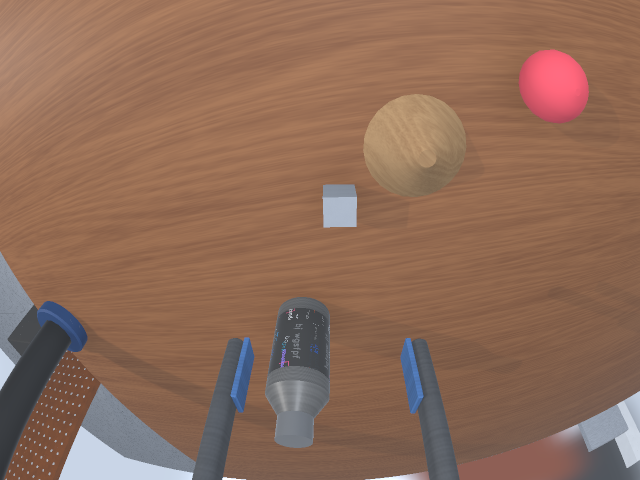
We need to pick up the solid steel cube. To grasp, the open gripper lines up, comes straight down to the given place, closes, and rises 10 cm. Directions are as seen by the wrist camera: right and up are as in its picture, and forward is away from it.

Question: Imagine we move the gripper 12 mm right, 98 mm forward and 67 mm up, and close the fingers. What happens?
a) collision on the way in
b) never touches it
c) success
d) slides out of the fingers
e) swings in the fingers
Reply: c

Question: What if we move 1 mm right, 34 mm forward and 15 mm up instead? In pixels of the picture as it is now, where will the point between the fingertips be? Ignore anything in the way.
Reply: [327, 300]

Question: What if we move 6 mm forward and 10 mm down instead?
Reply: [327, 366]

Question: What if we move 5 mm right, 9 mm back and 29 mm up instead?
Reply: [341, 285]

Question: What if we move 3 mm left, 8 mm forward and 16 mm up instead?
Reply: [320, 309]

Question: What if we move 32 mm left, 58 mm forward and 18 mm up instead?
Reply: [271, 286]

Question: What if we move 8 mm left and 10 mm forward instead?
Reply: [308, 341]

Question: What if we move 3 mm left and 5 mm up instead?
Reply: [319, 338]

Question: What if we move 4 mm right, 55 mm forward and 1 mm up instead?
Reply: [332, 315]
